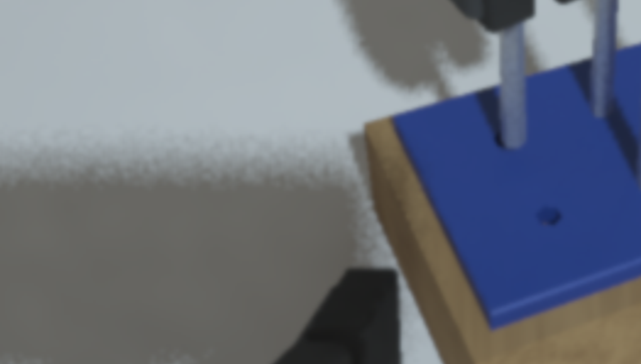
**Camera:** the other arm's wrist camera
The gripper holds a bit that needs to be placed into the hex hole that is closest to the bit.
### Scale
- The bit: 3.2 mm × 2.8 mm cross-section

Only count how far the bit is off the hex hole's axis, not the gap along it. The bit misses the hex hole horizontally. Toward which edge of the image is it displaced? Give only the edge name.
right
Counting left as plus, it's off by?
-1.1 mm
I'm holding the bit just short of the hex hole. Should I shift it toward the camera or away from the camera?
I should shift it away from the camera.
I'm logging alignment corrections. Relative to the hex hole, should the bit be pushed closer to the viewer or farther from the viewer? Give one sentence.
It should be pushed farther from the viewer.
